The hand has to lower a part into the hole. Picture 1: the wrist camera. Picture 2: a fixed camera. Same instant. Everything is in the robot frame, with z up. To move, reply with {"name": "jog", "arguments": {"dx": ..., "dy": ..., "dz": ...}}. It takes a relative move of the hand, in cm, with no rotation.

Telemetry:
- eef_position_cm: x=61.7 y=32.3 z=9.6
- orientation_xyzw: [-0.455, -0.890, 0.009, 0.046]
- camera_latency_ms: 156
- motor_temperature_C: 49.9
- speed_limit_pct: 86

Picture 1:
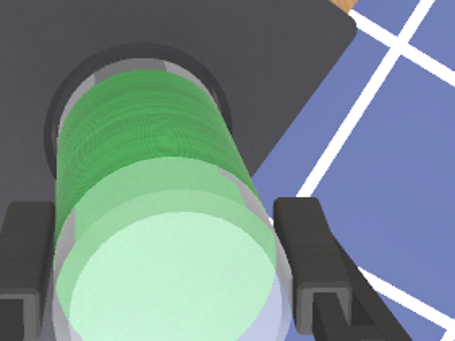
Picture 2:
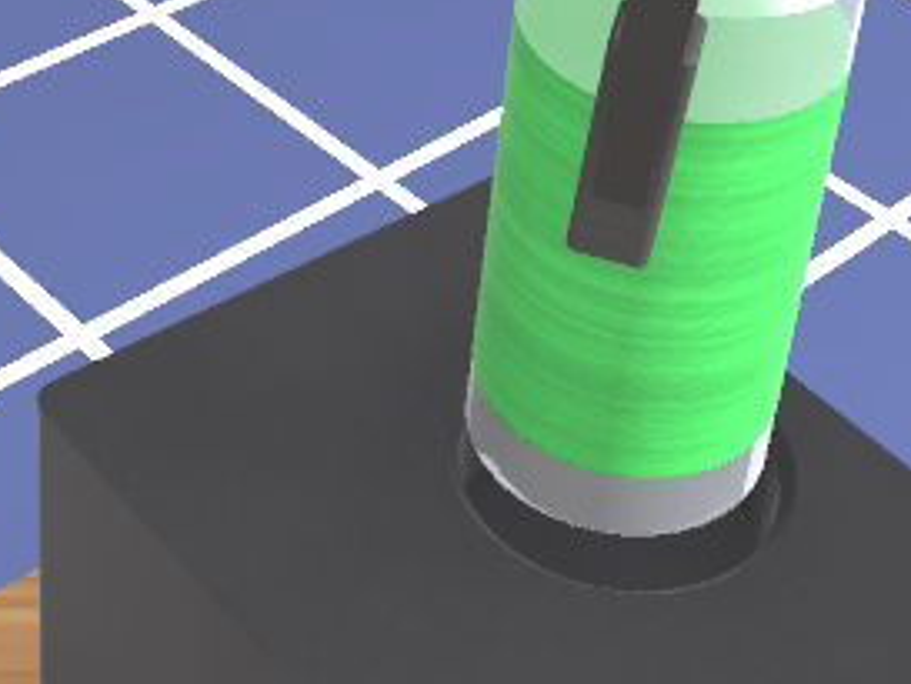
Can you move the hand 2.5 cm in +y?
{"name": "jog", "arguments": {"dx": 0.0, "dy": 2.5, "dz": 0.0}}

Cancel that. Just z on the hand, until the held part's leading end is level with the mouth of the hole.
{"name": "jog", "arguments": {"dx": 0.0, "dy": 0.0, "dz": -0.3}}
